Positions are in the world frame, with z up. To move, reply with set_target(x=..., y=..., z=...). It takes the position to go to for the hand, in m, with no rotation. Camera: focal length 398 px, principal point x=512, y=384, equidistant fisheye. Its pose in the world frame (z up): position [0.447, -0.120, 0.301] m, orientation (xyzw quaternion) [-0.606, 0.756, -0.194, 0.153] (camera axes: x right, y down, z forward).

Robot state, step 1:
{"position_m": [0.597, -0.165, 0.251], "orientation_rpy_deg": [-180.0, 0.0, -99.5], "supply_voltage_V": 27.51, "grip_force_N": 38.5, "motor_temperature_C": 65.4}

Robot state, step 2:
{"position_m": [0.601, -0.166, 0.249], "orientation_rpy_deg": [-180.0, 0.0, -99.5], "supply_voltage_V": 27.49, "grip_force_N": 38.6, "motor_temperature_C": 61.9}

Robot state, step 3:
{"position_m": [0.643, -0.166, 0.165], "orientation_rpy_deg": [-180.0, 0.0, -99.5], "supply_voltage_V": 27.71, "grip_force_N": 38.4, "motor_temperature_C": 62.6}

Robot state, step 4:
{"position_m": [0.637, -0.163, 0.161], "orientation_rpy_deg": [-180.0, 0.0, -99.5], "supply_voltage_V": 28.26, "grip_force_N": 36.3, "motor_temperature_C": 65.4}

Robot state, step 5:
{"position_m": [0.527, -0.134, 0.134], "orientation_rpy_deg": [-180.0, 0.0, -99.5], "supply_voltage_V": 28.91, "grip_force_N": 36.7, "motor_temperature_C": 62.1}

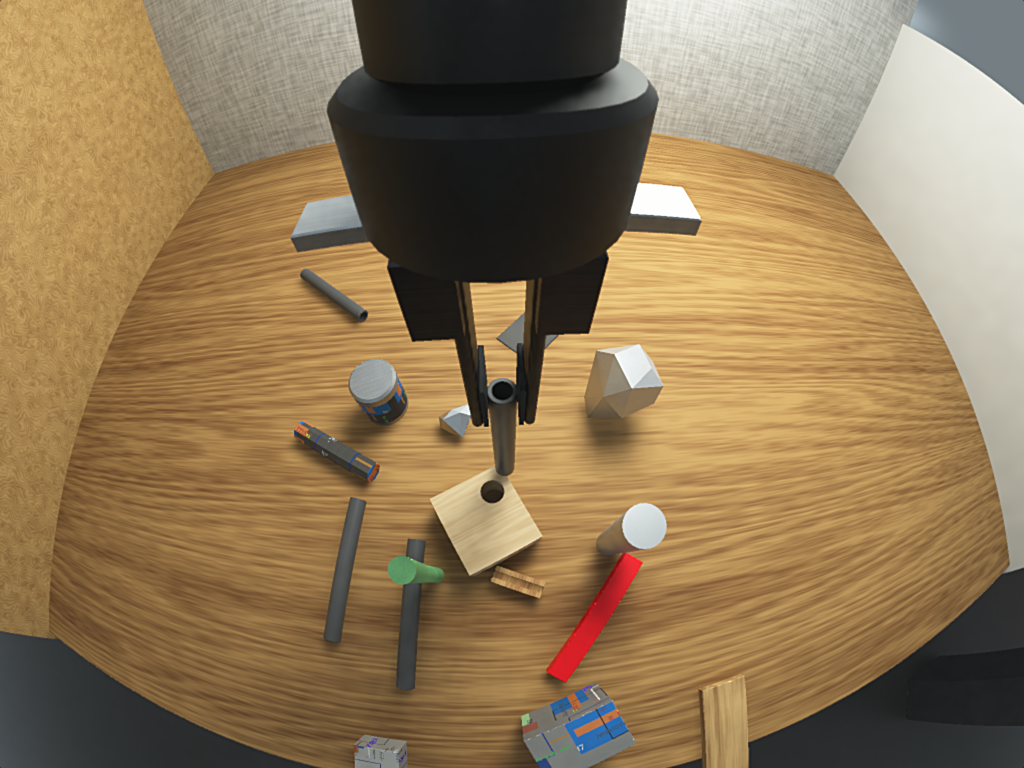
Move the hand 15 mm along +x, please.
set_target(x=0.542, y=-0.134, z=0.134)
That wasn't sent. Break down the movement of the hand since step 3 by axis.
[-0.116, 0.032, -0.031]
